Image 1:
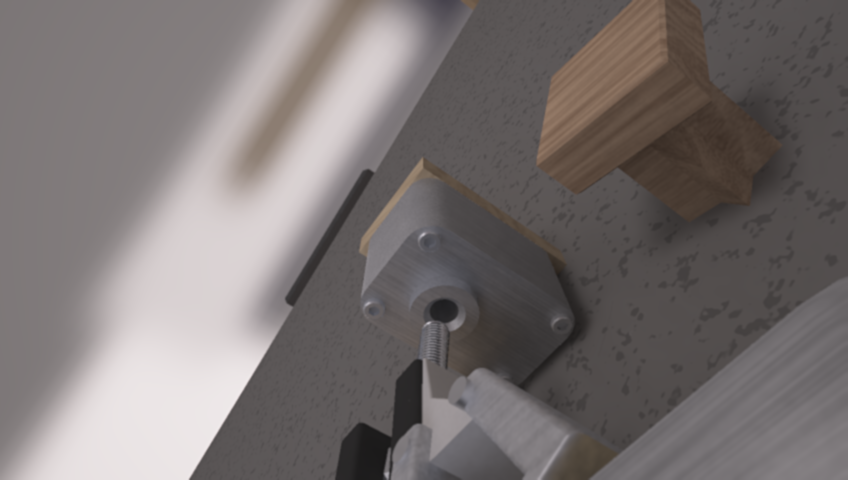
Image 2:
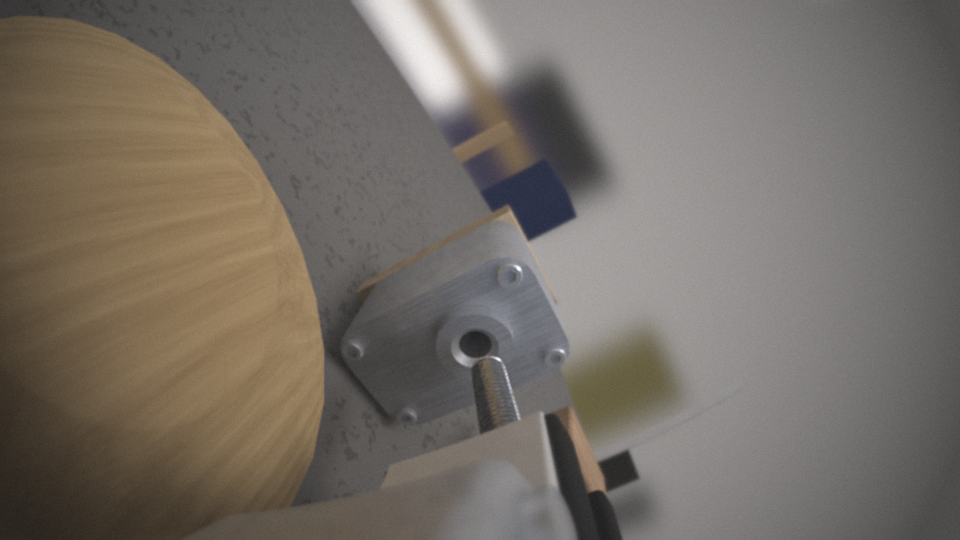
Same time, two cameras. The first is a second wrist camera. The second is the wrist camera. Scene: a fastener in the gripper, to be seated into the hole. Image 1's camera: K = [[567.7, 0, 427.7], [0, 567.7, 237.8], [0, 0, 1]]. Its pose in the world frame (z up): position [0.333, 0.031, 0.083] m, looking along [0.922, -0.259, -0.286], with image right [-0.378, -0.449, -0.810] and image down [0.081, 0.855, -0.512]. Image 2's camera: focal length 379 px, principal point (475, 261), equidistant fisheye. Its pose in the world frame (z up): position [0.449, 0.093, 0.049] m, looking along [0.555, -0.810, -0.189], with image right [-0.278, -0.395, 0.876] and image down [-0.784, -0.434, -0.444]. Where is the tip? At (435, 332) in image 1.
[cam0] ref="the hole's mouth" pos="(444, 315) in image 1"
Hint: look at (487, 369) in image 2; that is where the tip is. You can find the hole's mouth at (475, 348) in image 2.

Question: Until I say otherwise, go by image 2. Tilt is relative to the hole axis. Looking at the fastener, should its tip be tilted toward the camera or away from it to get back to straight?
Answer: toward
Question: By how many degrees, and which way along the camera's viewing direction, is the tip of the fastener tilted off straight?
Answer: 3° away from the camera
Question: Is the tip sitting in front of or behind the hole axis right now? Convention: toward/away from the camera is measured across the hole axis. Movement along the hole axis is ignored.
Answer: in front
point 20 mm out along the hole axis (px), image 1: (448, 359)
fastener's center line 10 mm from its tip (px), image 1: (432, 354)
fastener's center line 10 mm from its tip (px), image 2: (493, 395)
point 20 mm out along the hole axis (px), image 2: (472, 399)
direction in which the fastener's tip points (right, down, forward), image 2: [-0.09, -0.29, 0.95]
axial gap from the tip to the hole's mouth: 11.3 mm
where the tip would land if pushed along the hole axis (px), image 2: (487, 343)
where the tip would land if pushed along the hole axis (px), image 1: (434, 308)
